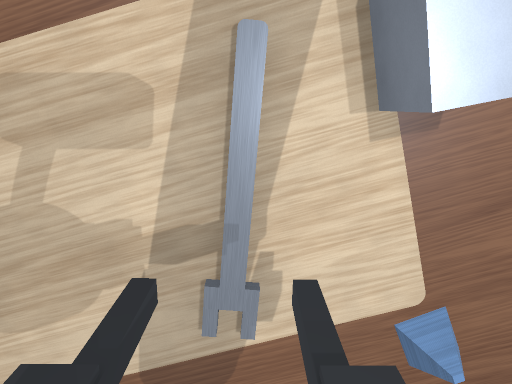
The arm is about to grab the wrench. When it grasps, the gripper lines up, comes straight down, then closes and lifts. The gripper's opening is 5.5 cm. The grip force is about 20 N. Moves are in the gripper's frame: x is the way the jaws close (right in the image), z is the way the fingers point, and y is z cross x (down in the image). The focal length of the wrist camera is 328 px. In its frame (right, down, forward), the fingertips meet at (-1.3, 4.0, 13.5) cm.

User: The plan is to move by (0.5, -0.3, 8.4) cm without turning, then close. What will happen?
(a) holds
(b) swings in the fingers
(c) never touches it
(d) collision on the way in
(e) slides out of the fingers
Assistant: c

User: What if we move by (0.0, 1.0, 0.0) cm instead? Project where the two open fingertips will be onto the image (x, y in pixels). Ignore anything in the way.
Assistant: (159, 309) and (291, 310)
